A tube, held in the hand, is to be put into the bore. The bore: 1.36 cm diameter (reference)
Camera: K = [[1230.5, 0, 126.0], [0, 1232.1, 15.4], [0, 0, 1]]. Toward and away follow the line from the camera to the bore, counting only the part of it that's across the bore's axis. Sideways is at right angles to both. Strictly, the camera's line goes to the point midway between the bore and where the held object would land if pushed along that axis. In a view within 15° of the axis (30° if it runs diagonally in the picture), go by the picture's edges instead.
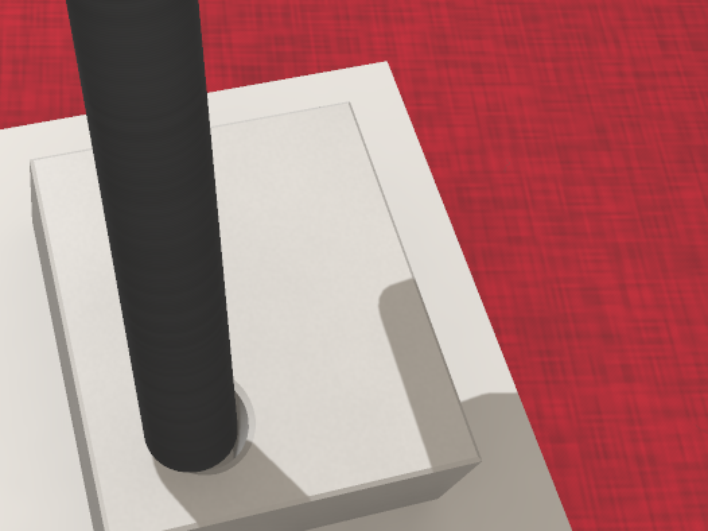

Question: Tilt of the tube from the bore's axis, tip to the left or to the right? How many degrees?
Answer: 14 degrees right
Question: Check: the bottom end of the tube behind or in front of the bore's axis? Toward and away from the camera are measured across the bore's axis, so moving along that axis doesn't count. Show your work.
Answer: Tip at (190, 429), bore at (203, 420)
Gap along the axis ≈ 4.7 mm
Pushed straight in, it lands at (187, 437)
Its miss has a component of 21.9 px toward the viewer
Scale that way ≈ 6.91 px/mm
Offset = 21.9 / 6.91 = 3.2 mm
Answer: in front
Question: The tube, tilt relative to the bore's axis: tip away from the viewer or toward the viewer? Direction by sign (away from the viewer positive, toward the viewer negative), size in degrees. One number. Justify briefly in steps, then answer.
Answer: Tip at (190, 429)
50 mm back along its center line: (158, 189)
If it were straight, that would be at (232, 305)
The difference has a component of 93.1 px away from the viewer
At about 8.33 px/mm, that's 93.1 / 8.33 = 11.2 mm
Its top leans asin(11.2 / 50) = 13° that way, so its tip points toward the viewer
Answer: -13
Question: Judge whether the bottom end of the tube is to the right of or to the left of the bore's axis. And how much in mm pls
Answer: 1.3 mm left
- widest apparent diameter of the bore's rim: 96 px
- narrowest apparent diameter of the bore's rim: 91 px
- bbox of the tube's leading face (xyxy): [144, 388, 237, 472]
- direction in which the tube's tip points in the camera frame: [0.11, 0.77, 0.63]
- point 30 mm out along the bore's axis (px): (226, 355)
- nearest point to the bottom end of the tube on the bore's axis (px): (206, 411)
